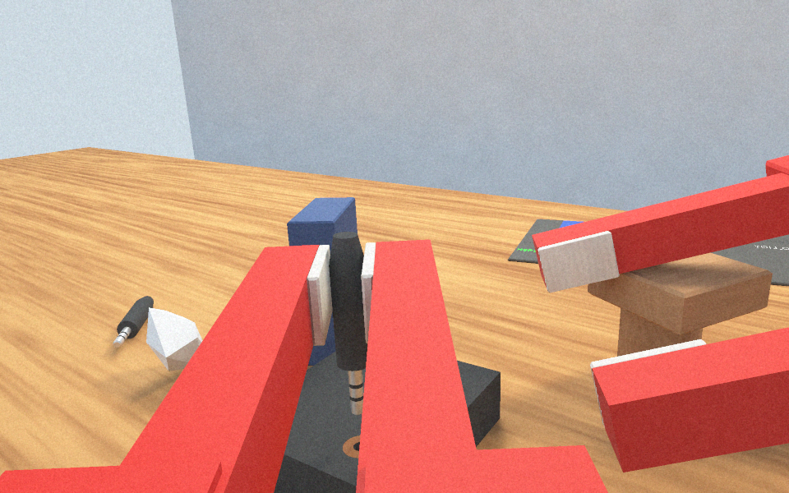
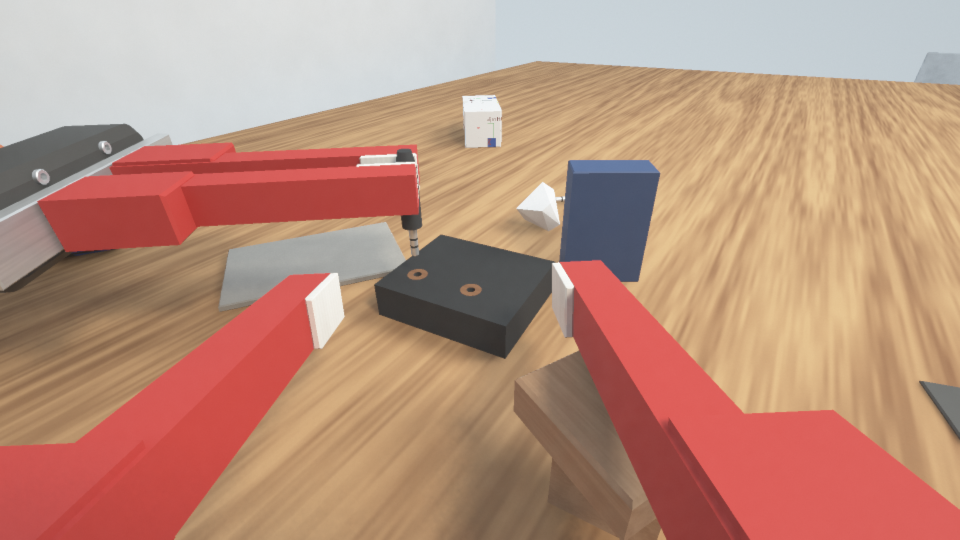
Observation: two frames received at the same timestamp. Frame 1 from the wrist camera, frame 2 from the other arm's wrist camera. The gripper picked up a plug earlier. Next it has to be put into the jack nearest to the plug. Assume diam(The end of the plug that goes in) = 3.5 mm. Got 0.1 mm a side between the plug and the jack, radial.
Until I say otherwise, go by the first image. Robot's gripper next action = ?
It's lined up and straight, so slide it straight in.
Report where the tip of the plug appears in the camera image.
[358, 412]
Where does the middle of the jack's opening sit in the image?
[360, 446]
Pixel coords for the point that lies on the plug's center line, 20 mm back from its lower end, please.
[352, 339]
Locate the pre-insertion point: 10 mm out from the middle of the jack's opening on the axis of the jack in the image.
[358, 412]
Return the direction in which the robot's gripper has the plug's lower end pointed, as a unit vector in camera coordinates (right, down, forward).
[0.04, 0.95, 0.30]
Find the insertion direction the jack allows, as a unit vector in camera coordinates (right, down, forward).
[0.05, 0.95, 0.30]
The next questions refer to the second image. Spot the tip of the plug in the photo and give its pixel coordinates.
[415, 254]
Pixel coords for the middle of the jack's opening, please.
[417, 274]
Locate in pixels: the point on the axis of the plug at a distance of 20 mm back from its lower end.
[410, 212]
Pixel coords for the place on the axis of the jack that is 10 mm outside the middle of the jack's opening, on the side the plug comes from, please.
[415, 254]
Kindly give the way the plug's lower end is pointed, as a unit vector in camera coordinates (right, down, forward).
[0.02, 0.85, 0.52]
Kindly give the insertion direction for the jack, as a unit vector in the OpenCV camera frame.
[0.02, 0.85, 0.52]
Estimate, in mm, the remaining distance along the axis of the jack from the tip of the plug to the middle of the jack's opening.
10 mm
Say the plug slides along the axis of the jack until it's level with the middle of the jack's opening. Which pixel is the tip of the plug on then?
[417, 274]
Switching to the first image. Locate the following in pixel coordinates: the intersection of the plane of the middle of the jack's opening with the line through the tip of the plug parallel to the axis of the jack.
[360, 446]
